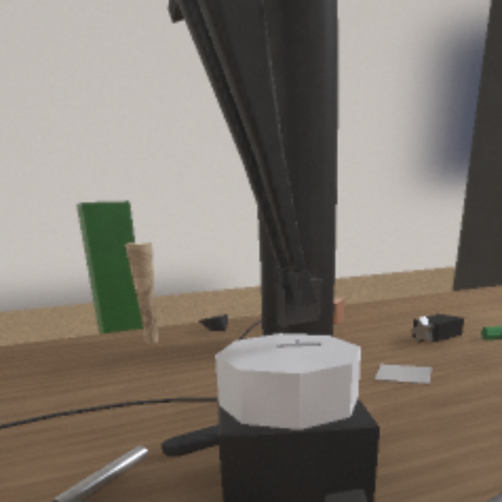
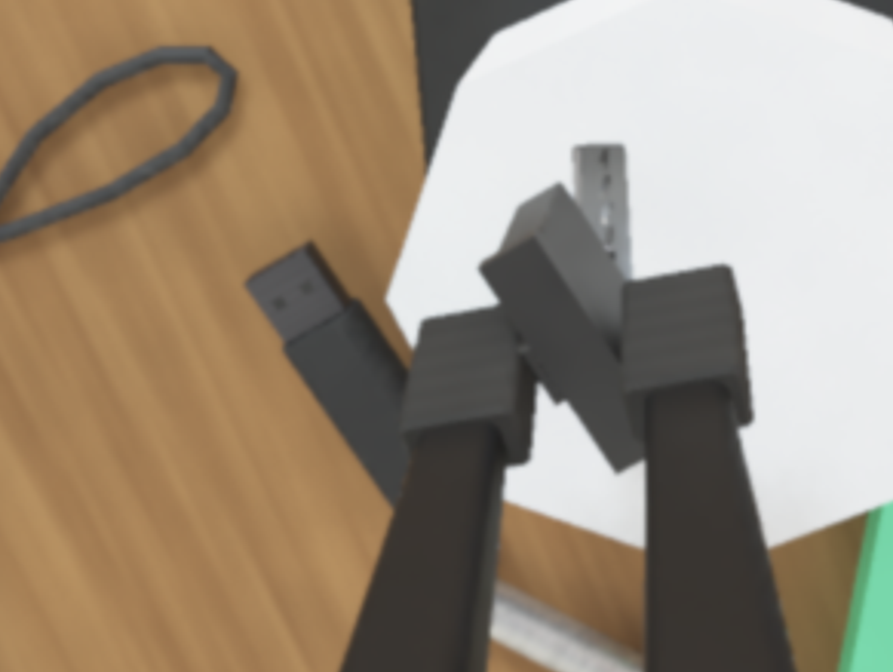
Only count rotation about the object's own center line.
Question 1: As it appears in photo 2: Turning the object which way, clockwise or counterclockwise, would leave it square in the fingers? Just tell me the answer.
clockwise
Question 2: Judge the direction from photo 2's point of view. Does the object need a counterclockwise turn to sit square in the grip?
no
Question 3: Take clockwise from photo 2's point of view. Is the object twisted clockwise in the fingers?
no
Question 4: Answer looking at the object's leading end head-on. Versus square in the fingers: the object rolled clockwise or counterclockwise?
clockwise
